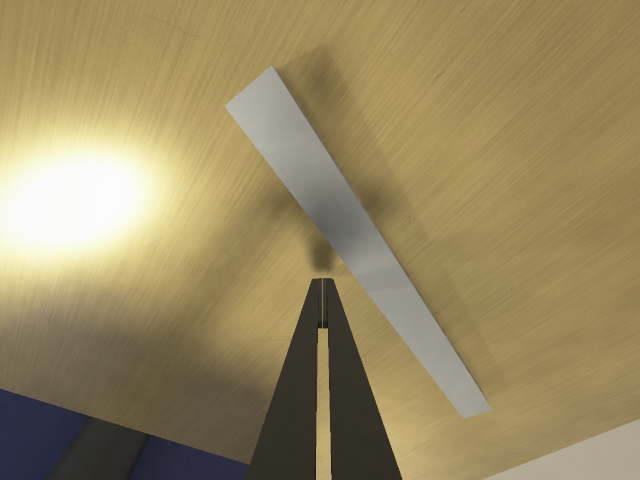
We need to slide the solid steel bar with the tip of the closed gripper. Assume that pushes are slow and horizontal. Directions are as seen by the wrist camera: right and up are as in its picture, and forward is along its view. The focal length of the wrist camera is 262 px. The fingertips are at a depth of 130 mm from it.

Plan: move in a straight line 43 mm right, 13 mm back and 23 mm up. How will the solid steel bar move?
It slides, and turns clockwise by about 20° (seen from above).
